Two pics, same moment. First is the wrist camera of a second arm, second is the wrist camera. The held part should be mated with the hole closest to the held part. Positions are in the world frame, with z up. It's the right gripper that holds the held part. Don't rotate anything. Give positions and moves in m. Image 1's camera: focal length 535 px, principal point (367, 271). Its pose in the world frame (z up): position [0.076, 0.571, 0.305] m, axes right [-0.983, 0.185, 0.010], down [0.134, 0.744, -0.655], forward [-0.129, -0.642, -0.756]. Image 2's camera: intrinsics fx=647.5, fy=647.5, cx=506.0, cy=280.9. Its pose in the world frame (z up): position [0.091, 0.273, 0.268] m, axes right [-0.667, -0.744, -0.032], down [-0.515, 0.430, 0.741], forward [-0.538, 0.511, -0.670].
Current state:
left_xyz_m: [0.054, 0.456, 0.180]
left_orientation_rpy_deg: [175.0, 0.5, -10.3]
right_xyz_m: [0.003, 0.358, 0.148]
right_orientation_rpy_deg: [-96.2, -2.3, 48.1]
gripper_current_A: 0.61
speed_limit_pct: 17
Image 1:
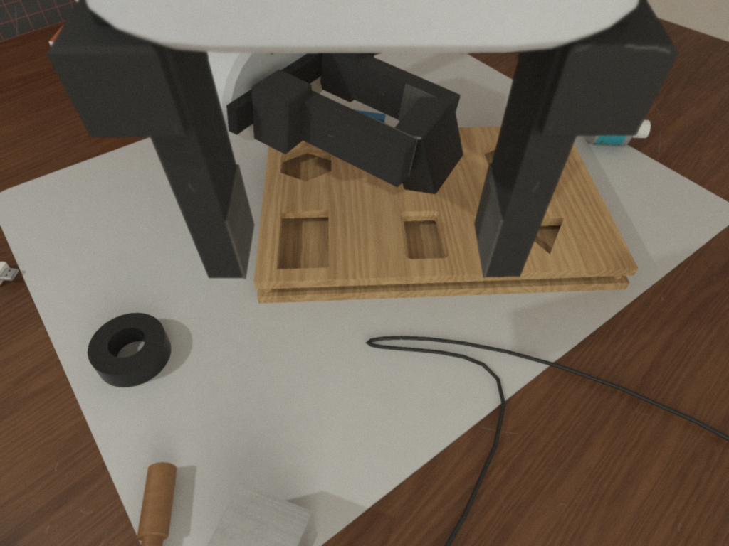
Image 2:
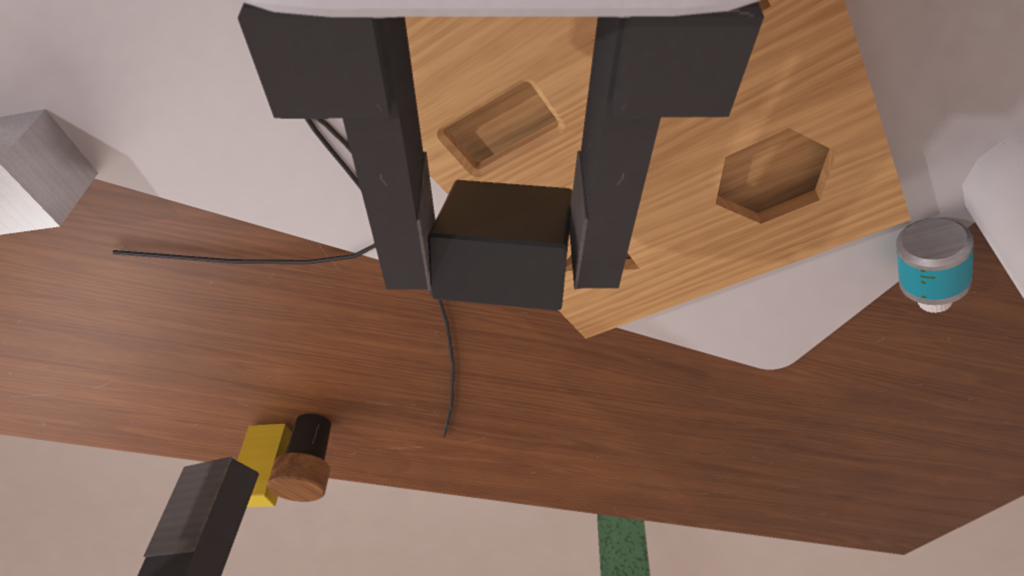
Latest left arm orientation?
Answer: [175.0, 0.5, -10.3]
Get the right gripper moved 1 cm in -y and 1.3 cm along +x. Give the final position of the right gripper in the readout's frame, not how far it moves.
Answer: [0.016, 0.348, 0.148]
